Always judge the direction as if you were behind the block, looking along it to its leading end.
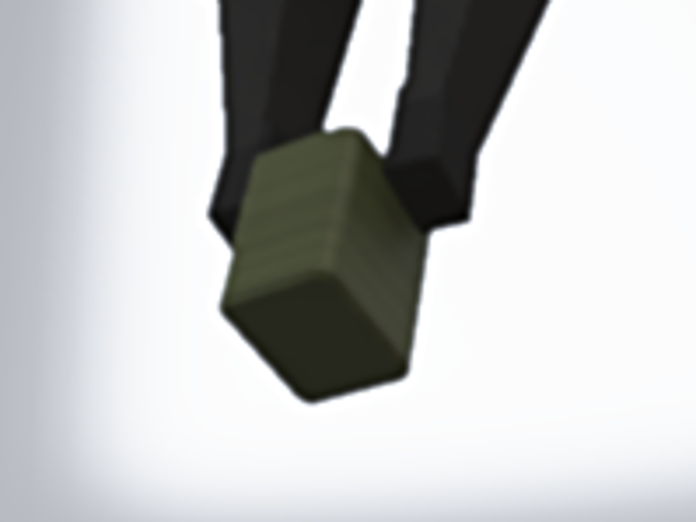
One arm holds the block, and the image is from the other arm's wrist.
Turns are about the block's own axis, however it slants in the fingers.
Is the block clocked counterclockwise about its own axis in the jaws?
No
